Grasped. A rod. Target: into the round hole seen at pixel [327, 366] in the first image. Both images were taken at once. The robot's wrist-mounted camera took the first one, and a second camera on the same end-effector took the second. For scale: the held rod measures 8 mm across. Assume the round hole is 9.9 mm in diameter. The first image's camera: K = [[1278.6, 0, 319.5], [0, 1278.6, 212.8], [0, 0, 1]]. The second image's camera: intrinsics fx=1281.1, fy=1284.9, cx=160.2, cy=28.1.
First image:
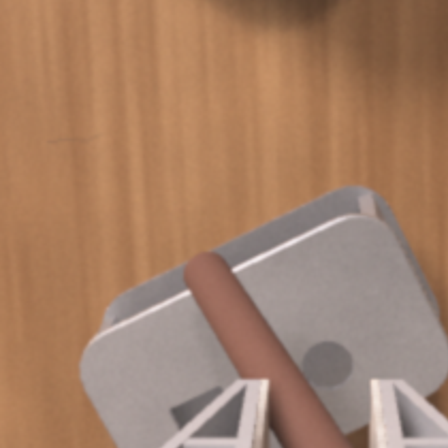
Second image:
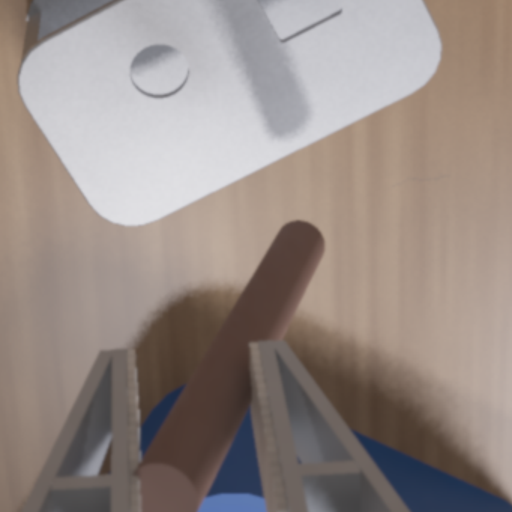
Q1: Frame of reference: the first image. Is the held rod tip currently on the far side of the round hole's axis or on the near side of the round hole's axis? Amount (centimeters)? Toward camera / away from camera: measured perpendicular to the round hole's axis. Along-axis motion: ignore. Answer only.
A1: Near side, 2.03 cm
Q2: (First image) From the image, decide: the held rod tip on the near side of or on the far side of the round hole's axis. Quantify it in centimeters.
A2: Near side, 2.03 cm
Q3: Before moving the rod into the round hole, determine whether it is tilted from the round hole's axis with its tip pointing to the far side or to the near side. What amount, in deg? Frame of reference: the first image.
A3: Near side, 7°
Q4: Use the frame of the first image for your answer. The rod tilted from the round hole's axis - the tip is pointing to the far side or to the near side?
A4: Near side
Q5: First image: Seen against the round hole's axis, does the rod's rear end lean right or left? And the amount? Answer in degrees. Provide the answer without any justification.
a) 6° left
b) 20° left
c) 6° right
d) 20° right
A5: d
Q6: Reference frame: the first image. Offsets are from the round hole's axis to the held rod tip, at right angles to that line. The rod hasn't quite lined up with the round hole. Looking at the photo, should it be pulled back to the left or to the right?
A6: It should be pulled back to the right.
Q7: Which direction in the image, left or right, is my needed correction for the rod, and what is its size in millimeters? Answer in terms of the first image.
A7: Right, 24.0 mm
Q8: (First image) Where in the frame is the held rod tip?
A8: (206, 273)
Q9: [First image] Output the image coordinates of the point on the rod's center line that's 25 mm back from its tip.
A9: (246, 337)
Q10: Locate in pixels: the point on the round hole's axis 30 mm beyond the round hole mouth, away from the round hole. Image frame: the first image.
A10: (328, 426)
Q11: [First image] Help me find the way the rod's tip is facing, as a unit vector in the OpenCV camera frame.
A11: [-0.33, -0.36, 0.87]
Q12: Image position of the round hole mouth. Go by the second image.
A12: (159, 71)
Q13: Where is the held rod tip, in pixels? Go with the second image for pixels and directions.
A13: (300, 243)
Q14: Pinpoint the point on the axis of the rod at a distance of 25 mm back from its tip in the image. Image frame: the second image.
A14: (265, 308)
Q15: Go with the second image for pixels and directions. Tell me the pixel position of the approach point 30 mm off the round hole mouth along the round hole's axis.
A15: (166, 155)
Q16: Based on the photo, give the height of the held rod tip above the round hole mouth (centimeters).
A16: 1.81 cm
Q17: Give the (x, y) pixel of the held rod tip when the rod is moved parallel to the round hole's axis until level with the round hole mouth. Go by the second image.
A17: (286, 188)
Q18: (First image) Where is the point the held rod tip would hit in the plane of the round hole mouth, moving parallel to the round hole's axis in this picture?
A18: (214, 247)
